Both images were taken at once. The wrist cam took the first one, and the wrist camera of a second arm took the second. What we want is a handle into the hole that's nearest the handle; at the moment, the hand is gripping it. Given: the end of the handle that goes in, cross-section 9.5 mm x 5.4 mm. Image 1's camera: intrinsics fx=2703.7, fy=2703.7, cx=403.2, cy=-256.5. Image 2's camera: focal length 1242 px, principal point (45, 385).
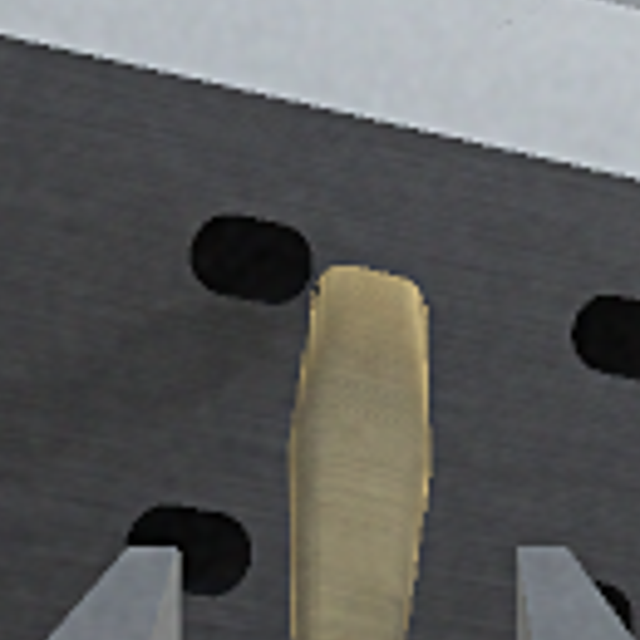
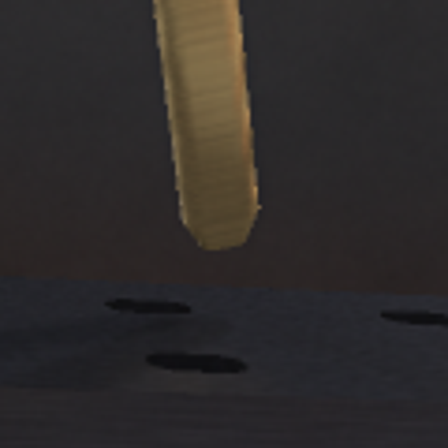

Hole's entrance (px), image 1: (251, 259)
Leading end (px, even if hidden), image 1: (369, 292)
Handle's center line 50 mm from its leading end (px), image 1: (360, 443)
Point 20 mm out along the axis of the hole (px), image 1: (313, 275)
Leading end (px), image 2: (223, 242)
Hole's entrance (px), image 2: (148, 306)
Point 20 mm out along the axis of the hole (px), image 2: (164, 146)
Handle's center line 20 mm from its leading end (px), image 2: (205, 87)
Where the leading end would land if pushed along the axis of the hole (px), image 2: (215, 310)
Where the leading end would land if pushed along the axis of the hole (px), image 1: (341, 285)
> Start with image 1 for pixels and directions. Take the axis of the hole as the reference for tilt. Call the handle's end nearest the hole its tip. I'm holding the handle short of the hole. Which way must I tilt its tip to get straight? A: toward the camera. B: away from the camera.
A
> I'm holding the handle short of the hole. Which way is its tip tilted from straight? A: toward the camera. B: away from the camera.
B
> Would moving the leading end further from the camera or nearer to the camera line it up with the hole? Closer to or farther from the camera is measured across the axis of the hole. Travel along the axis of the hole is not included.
Nearer
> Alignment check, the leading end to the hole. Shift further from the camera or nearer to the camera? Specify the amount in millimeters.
Nearer, 9 mm
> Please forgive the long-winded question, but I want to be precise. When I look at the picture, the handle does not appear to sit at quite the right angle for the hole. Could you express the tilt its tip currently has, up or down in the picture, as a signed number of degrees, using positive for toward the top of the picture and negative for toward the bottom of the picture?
+11°
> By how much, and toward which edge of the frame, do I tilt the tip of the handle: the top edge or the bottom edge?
11° toward the bottom edge
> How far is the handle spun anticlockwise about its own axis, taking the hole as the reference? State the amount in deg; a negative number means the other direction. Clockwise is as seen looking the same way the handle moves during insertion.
0
